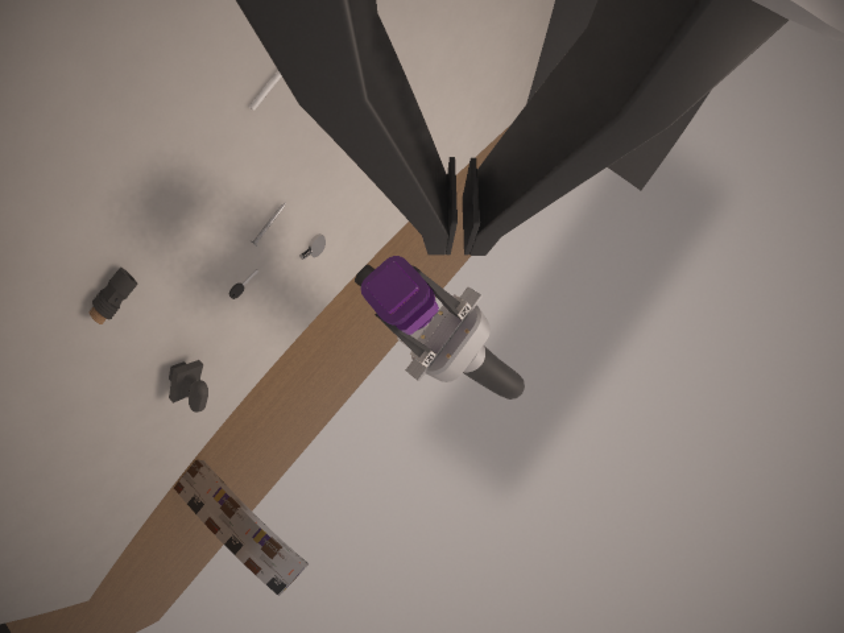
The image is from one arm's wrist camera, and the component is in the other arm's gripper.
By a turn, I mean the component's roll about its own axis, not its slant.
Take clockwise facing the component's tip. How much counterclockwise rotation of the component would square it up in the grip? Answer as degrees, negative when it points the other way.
+12

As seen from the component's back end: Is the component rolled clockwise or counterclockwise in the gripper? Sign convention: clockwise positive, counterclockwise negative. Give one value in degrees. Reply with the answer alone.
-12

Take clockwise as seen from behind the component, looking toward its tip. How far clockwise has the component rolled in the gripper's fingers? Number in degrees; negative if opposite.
-12

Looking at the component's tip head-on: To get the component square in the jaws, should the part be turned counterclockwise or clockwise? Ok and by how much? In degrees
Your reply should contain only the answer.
12° counterclockwise
